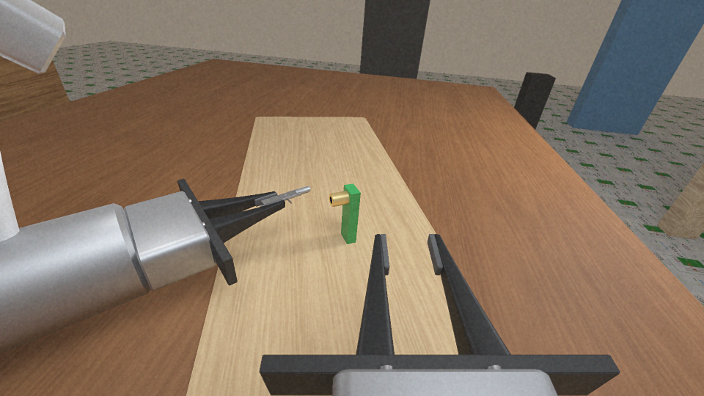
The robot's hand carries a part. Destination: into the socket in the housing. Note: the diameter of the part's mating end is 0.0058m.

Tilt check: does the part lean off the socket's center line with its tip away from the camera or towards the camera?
away
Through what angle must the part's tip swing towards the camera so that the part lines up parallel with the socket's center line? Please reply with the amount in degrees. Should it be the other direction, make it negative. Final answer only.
11.7
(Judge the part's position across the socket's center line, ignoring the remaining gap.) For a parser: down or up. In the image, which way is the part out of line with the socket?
up
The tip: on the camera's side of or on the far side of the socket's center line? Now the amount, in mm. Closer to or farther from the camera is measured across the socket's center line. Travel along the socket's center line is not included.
Unclear from this view: somewhere between 3.0 mm to the far side and 15.0 mm to the far side. A closer look or another angle would help.
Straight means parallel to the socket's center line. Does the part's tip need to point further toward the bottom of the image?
Yes
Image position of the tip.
x=309, y=188
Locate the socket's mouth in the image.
x=331, y=200
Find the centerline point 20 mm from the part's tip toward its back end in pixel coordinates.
x=289, y=195
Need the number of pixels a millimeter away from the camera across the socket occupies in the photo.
0.3
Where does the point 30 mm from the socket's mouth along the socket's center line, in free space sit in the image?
x=297, y=206
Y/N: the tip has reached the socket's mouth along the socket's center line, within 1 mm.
no
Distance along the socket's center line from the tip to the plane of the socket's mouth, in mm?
14.8 mm
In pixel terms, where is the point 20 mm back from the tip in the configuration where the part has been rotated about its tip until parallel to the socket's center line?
x=287, y=192
